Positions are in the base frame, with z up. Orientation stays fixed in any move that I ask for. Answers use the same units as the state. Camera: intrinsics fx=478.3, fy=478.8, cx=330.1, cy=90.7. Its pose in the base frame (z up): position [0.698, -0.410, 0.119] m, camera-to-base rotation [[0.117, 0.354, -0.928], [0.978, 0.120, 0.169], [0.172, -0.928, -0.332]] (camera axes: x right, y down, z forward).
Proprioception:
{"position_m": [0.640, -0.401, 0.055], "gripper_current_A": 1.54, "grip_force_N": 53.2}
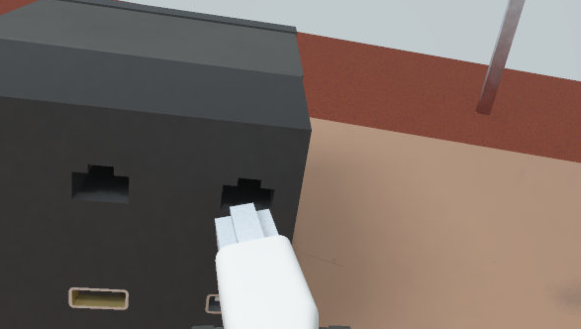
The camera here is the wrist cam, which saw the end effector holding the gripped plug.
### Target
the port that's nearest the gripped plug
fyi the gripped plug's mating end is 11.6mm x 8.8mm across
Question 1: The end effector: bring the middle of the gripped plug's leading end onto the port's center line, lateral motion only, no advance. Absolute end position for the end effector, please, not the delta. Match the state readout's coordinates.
[0.640, -0.401, 0.056]
